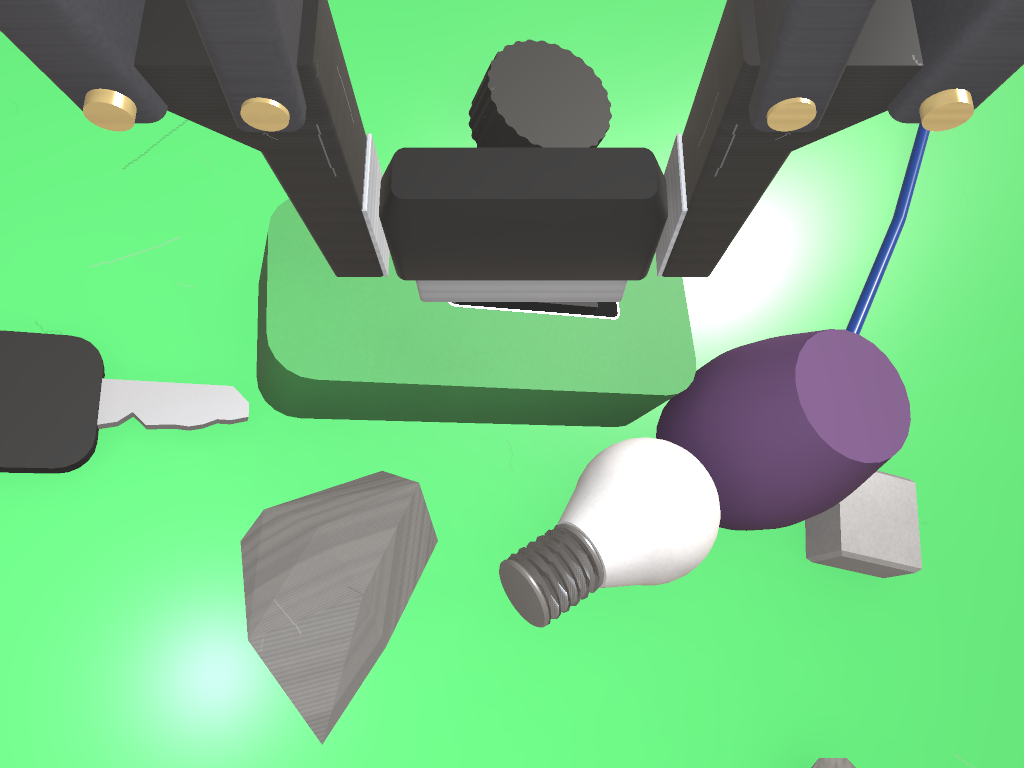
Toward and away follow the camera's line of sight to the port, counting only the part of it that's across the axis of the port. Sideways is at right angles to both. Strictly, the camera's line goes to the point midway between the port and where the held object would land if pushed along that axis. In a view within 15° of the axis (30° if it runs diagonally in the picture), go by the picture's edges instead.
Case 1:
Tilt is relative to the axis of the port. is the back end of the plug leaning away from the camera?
no

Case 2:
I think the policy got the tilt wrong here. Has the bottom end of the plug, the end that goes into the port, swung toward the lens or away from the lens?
away

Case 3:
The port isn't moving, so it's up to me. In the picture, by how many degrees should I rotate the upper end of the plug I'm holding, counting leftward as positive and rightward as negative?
-15°

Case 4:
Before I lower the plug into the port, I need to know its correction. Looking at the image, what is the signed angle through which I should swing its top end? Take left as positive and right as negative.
-15°

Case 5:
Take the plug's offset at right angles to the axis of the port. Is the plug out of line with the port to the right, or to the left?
left

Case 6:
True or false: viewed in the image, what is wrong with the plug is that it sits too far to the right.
False

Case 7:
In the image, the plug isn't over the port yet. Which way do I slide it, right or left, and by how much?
Right, 3 mm

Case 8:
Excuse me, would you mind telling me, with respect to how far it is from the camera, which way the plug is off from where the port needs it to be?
Too near the camera

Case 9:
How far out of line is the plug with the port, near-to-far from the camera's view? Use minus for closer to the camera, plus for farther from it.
-11 mm

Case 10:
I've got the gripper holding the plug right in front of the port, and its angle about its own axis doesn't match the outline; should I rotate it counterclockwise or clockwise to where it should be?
Rotate it 5° counterclockwise.
